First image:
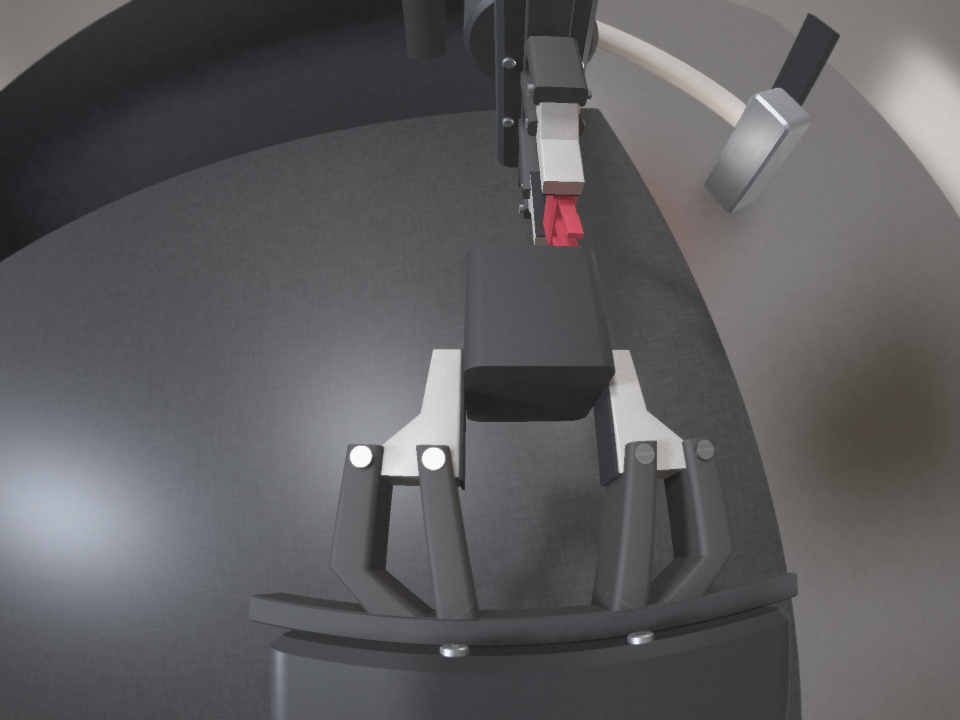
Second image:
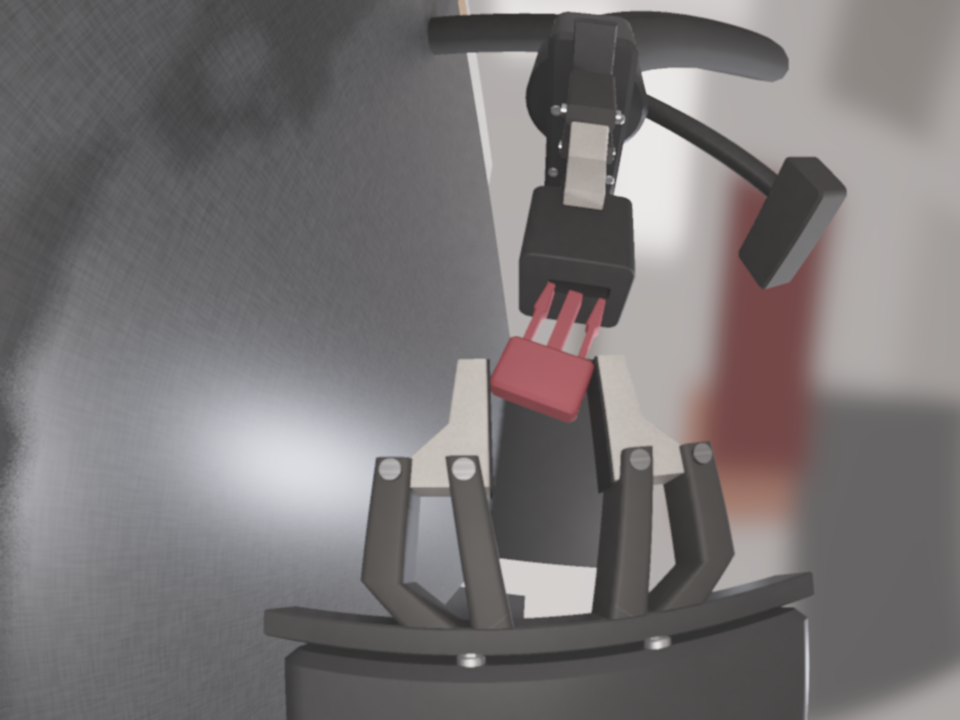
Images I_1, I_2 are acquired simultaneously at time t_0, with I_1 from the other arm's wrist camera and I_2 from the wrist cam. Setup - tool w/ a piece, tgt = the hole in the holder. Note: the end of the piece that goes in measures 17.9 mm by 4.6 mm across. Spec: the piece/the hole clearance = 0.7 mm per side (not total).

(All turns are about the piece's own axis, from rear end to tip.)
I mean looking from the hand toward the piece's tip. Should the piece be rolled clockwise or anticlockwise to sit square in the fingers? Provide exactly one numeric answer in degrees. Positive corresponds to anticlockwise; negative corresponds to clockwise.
-3.9
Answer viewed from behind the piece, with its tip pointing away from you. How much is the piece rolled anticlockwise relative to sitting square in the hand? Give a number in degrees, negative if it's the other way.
3.9
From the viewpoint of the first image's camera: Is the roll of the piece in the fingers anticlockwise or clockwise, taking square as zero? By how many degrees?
clockwise, 3.9°
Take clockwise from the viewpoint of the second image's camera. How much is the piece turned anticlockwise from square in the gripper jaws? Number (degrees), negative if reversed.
3.9
